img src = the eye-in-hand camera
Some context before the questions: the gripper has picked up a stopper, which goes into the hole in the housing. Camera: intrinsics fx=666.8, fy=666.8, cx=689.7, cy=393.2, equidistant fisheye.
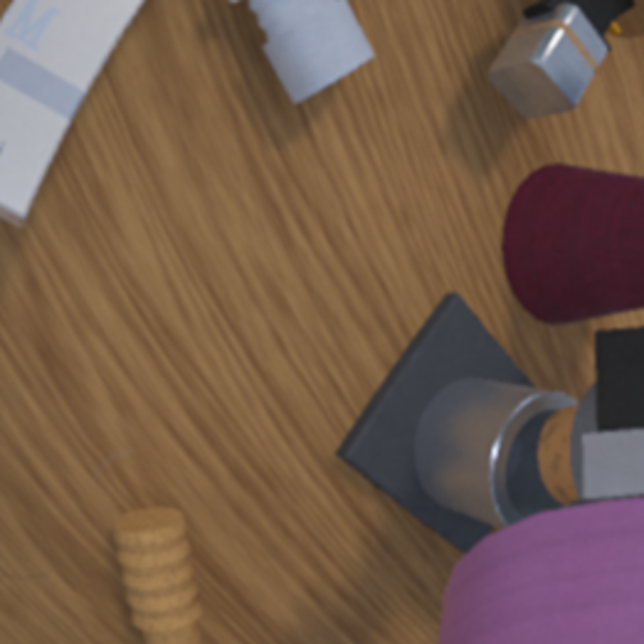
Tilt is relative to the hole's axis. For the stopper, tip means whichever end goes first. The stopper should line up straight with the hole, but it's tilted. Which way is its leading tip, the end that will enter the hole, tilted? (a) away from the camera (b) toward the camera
a

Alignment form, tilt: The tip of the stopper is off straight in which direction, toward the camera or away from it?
The tip is off straight by 3° away from the camera.

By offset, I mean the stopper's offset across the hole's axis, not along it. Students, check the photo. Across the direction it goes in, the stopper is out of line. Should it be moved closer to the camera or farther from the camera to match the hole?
Closer

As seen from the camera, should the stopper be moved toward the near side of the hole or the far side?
near

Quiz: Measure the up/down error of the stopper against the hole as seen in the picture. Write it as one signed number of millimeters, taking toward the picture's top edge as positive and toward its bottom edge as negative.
+4.1 mm

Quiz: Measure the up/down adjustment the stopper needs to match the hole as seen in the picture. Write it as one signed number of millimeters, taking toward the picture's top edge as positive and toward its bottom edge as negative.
-4.1 mm

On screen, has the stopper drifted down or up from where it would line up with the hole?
Up

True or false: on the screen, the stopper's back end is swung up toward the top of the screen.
True

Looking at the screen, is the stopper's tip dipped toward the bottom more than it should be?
Yes

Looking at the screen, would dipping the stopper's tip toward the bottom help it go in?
No
